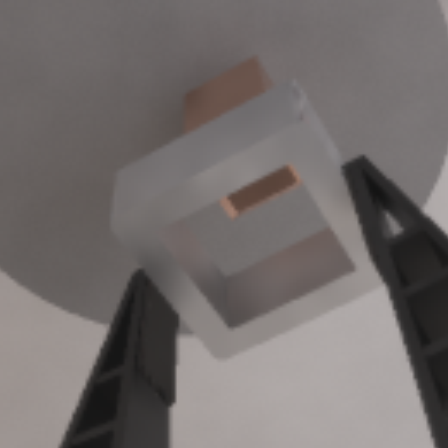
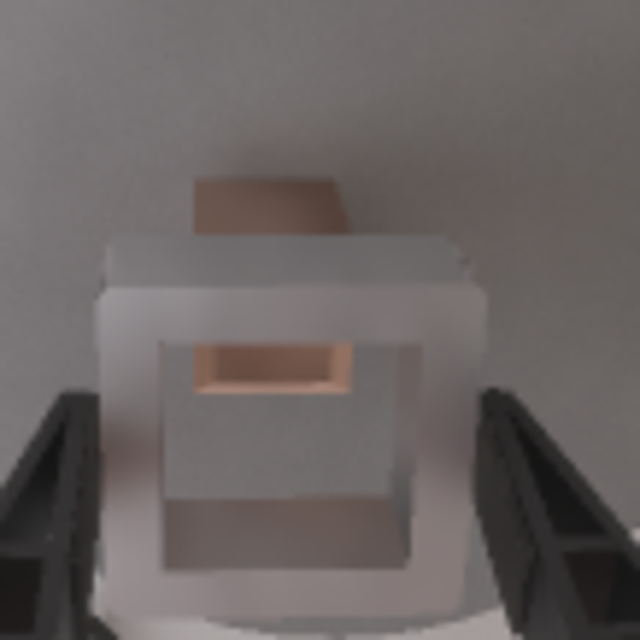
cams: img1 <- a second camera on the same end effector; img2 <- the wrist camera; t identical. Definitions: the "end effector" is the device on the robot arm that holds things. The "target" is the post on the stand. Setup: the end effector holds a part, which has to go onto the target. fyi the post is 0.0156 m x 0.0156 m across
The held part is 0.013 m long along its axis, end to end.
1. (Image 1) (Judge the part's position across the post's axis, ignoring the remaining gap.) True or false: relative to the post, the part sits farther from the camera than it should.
False
